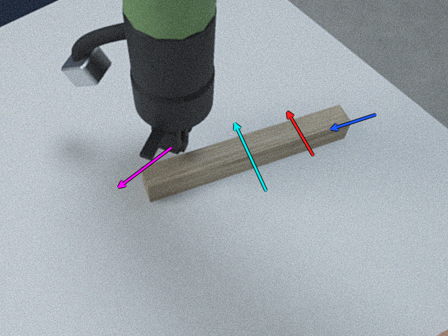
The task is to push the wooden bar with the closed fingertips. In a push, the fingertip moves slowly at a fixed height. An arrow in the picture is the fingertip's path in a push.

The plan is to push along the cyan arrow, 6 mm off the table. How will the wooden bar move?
It slides, and turns counterclockwise by about 35° (seen from above).
